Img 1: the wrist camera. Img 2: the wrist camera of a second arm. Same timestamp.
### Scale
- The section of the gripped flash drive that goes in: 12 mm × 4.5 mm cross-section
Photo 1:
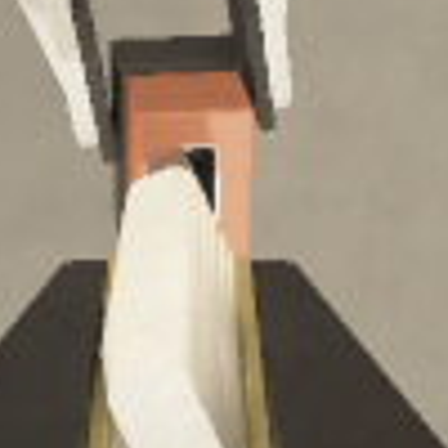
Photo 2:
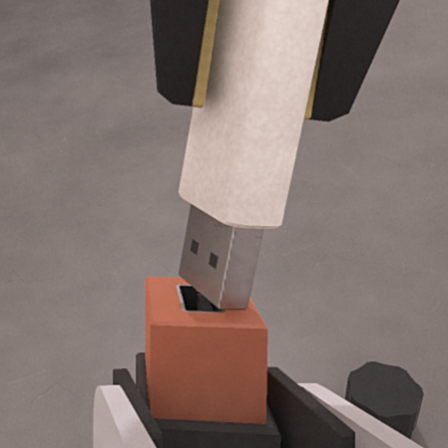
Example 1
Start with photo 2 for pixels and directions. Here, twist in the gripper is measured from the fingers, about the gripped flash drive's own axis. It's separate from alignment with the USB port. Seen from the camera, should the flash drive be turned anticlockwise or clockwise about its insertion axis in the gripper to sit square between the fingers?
Clockwise

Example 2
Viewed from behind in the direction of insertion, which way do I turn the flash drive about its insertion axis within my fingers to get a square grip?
Clockwise

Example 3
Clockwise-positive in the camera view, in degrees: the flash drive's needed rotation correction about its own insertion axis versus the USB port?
23°

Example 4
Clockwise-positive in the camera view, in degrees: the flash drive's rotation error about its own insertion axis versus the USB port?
-23°

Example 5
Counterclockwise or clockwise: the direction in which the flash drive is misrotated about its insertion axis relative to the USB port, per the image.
counterclockwise

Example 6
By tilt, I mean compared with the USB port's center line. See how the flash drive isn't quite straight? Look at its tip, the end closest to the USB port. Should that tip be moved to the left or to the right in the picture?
Right

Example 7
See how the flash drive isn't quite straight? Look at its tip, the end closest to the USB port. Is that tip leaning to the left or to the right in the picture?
Left

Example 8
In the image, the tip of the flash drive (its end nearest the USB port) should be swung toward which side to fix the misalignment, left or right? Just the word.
right

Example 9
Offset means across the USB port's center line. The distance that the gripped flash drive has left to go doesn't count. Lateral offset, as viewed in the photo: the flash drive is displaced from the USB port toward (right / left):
Right

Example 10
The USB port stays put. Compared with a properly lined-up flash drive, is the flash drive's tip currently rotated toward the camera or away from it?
The tip is rotated 4° away from the camera.

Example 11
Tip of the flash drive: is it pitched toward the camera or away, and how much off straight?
Away, 4°
